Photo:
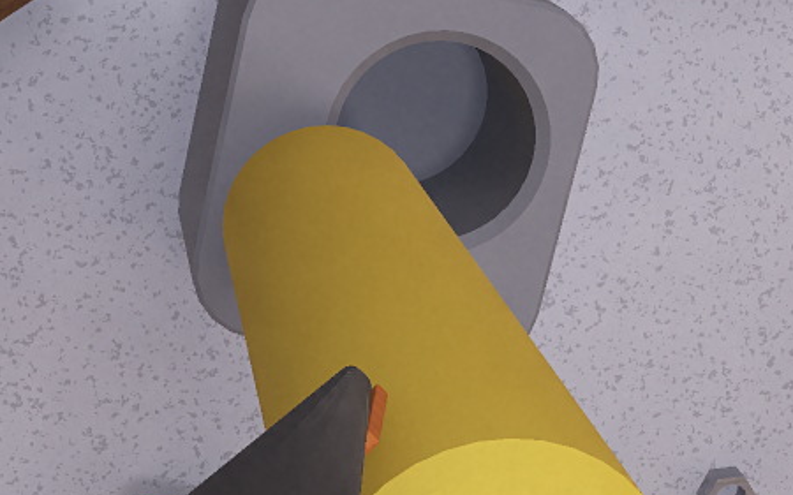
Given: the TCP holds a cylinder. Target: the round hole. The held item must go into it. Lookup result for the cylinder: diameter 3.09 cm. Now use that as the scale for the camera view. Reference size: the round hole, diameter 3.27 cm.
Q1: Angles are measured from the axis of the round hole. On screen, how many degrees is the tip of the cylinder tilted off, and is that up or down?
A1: 2°, down
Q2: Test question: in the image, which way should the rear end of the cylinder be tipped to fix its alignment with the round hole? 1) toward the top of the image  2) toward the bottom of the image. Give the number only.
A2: 2
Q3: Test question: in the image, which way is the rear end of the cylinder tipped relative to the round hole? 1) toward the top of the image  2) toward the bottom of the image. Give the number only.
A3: 1
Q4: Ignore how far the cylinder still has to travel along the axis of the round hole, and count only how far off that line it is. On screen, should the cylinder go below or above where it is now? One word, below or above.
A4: above
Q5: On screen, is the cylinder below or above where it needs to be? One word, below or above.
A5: below
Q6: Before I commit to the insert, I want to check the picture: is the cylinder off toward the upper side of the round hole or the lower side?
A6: It's off toward the lower side in the picture.
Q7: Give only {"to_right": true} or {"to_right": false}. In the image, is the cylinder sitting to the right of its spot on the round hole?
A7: {"to_right": false}
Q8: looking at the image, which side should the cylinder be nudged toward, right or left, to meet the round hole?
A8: right
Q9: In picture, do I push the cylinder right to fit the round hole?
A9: Yes
